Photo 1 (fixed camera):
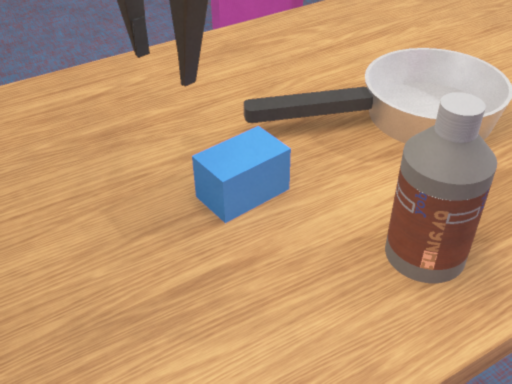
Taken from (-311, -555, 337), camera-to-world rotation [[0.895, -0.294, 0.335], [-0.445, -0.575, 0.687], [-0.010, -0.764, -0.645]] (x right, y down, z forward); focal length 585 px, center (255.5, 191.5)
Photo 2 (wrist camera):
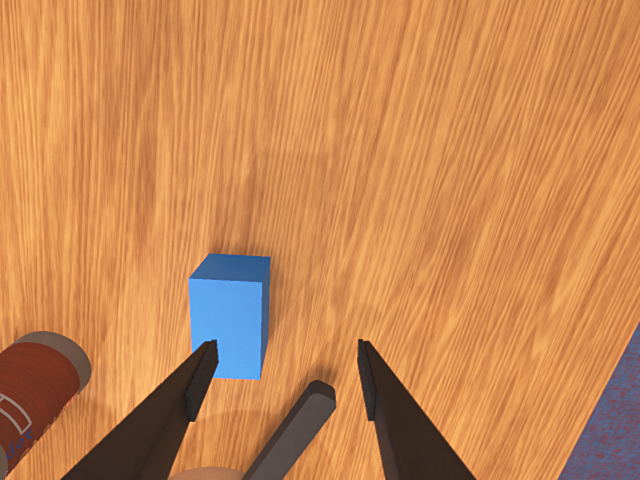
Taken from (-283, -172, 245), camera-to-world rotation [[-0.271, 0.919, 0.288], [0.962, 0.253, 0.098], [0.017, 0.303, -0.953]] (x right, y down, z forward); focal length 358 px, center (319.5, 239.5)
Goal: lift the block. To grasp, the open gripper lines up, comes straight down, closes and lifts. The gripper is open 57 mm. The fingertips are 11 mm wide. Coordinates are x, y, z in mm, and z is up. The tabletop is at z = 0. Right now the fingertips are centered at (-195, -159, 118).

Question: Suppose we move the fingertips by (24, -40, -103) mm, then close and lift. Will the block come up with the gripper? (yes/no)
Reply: yes

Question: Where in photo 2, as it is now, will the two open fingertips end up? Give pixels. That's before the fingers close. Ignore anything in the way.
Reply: (192, 277) and (275, 277)

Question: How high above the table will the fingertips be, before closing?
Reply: 15 mm

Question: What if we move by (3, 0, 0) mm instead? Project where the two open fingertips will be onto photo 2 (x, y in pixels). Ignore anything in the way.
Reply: (216, 356) and (355, 356)

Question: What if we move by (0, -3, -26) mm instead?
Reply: (224, 316) and (344, 316)
